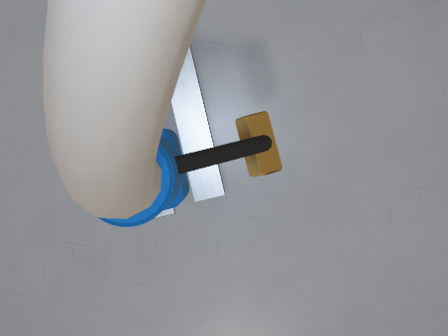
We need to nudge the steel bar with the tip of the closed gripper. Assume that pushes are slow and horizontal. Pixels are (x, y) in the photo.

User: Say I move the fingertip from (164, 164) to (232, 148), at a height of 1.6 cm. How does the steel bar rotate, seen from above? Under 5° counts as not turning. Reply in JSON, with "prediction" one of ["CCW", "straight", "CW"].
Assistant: {"prediction": "CCW"}
